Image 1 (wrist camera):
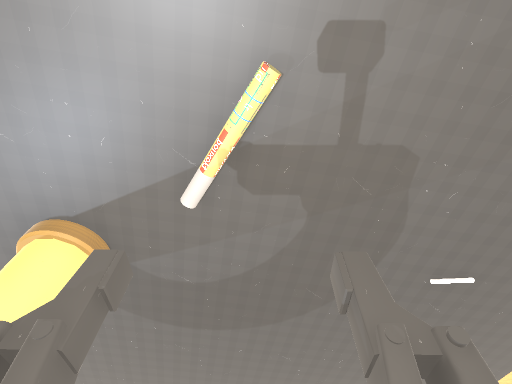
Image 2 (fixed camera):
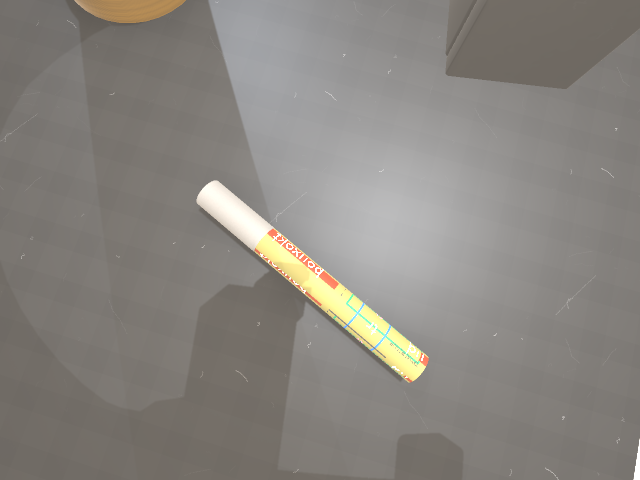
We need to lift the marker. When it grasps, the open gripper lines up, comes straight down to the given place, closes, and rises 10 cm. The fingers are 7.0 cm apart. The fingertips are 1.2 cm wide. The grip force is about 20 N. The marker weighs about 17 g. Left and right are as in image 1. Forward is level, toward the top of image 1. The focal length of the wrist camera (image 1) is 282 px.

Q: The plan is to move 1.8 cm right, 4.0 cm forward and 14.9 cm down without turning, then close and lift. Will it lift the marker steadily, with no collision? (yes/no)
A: no

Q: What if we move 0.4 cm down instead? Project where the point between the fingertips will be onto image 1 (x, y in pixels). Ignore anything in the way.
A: (232, 253)
